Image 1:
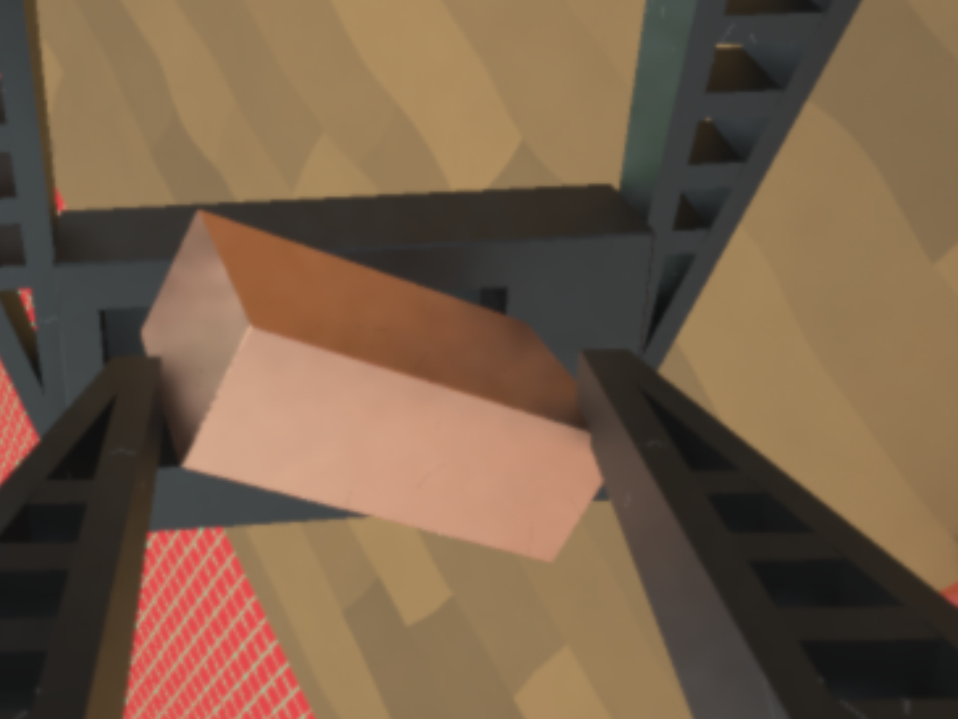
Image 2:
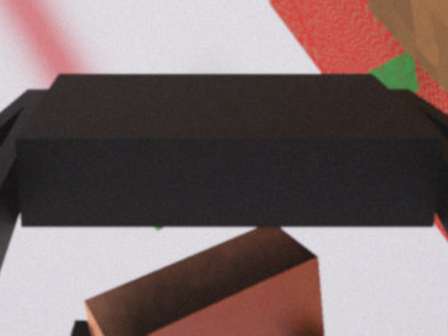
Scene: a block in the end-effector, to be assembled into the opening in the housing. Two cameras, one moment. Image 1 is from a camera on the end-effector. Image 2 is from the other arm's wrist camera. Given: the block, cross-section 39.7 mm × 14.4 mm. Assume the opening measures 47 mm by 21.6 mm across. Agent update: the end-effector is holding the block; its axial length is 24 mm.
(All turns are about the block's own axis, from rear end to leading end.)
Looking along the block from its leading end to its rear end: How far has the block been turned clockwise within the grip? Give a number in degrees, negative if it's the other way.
-26.5
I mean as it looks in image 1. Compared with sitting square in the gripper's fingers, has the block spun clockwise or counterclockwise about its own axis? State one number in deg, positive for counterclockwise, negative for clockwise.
-26.5
